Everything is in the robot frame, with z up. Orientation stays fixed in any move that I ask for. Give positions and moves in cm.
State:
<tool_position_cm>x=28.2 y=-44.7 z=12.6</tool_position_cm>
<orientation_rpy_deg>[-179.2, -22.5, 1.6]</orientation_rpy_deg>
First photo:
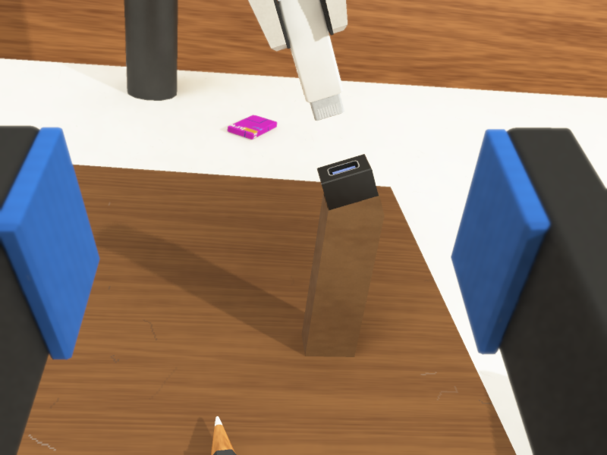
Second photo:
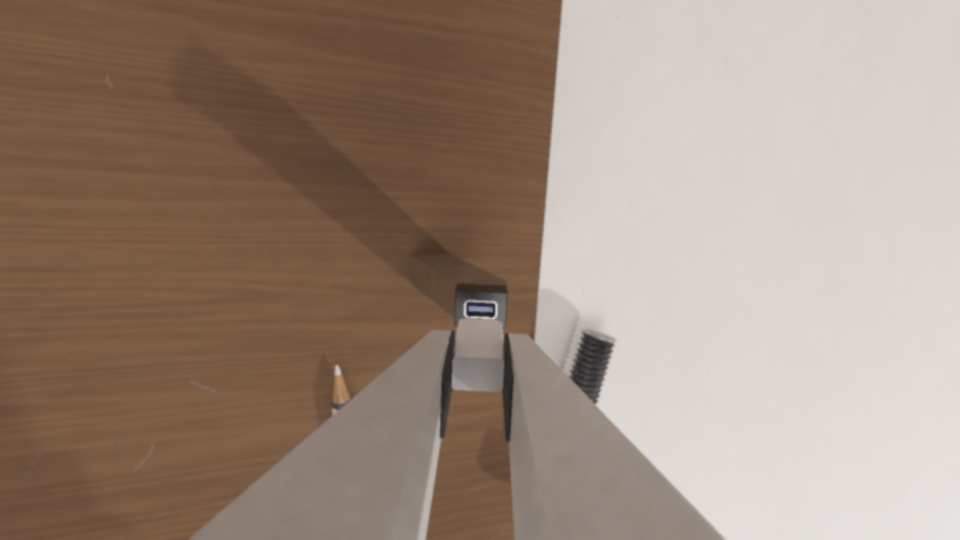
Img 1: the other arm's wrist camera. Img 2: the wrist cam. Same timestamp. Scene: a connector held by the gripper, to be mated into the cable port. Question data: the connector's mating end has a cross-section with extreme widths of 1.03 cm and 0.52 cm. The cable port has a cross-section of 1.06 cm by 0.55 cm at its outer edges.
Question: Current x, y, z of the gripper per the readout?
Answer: x=28.2 y=-44.7 z=12.6

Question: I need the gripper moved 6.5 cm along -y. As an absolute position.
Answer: x=28.2 y=-51.2 z=12.6
